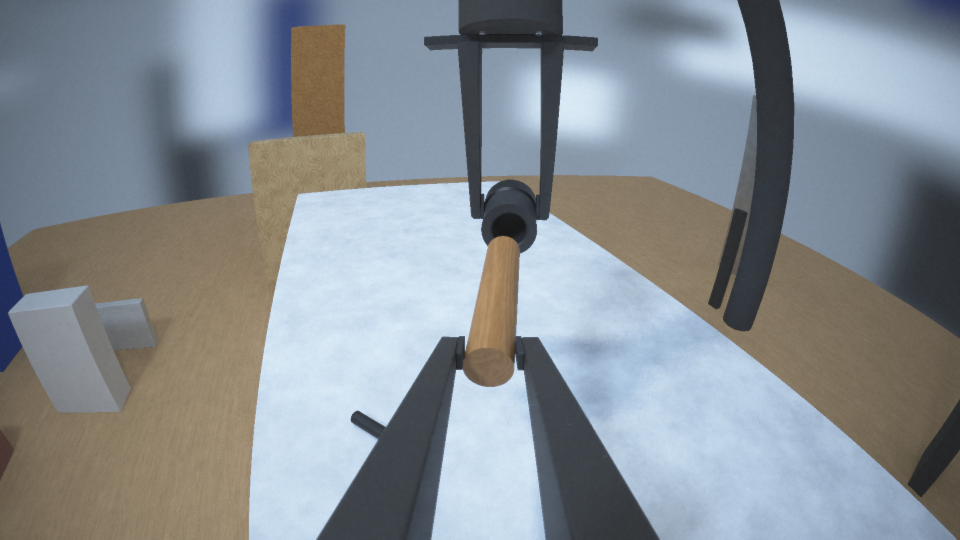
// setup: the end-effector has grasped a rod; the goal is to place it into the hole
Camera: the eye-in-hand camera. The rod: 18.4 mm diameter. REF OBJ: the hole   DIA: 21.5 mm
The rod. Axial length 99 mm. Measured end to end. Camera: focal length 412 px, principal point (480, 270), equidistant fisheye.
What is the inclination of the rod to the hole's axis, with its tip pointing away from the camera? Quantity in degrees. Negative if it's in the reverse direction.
1

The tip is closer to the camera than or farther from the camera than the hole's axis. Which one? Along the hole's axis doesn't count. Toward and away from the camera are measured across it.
farther

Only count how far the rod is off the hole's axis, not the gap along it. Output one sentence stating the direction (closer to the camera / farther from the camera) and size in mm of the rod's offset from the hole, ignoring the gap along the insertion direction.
The rod is 3 mm farther from the camera.

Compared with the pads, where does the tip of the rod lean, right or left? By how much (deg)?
right, 5°

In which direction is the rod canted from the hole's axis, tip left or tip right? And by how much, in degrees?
right, 1°

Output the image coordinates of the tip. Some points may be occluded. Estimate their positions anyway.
(503, 251)

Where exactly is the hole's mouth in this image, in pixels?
(509, 230)

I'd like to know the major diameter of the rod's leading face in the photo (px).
33 px

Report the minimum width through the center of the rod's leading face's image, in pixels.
30 px

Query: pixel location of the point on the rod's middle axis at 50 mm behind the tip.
(497, 297)

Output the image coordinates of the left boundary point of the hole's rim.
(491, 229)

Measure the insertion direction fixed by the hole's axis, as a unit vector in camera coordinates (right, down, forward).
[0.09, -0.47, 0.88]

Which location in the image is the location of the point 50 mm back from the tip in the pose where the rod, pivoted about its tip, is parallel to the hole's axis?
(499, 299)

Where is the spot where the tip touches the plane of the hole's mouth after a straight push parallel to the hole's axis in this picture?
(504, 234)

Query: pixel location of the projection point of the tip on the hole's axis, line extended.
(508, 247)
